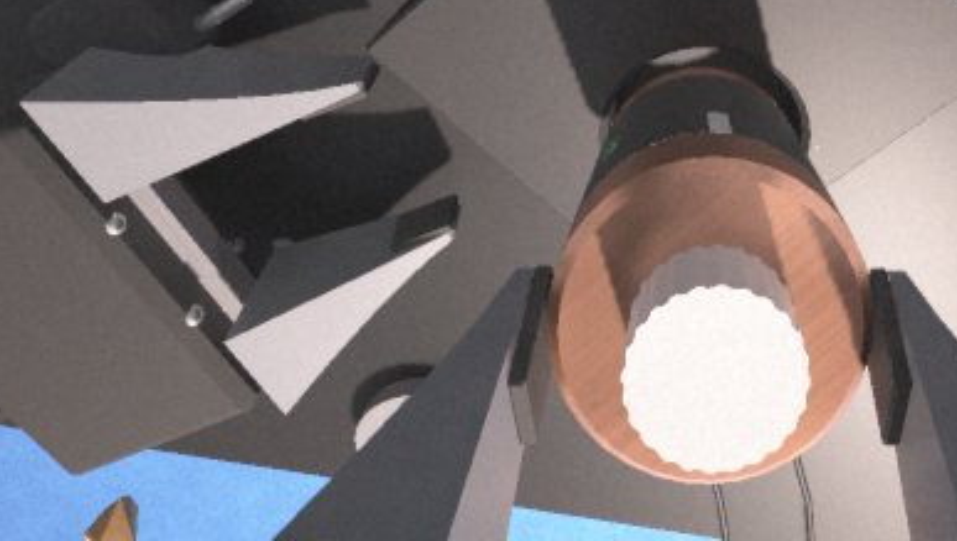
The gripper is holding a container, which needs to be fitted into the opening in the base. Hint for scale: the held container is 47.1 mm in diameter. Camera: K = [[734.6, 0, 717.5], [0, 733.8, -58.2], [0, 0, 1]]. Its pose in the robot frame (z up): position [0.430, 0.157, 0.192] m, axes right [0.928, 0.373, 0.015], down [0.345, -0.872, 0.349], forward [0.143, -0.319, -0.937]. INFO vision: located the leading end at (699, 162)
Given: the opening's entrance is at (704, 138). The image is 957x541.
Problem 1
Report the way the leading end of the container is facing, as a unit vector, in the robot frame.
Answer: [0.10, -0.33, -0.94]
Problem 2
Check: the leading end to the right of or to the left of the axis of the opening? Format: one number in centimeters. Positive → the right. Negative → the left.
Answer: -0.12
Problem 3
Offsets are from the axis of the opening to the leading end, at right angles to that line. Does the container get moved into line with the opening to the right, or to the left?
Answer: right
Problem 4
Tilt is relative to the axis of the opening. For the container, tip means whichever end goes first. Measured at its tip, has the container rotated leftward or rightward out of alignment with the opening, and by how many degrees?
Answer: Leftward, 2°
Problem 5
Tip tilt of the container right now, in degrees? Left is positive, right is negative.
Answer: +2°
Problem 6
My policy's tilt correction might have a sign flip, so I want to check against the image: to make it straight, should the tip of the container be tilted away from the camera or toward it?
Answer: The tip should be tilted toward the camera.
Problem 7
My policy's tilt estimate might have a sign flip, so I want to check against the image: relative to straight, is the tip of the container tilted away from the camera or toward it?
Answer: The tip is tilted away from the camera.
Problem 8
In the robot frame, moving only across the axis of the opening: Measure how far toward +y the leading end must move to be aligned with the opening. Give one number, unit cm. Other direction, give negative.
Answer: +0.02
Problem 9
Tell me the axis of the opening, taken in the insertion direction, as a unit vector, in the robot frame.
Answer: [0.00, 0.00, -1.00]
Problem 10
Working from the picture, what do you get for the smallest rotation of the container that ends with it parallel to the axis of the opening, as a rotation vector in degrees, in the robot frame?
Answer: [19, 6, 0]
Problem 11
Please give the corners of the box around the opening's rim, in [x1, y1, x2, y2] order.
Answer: [607, 52, 802, 217]
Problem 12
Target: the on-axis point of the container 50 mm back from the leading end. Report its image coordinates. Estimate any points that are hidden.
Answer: (706, 250)
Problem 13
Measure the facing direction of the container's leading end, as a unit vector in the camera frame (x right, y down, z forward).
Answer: [-0.05, -0.01, 1.00]
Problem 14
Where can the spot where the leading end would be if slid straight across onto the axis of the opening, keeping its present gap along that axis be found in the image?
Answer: (704, 163)
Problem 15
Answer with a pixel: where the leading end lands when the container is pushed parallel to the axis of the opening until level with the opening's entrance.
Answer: (700, 137)
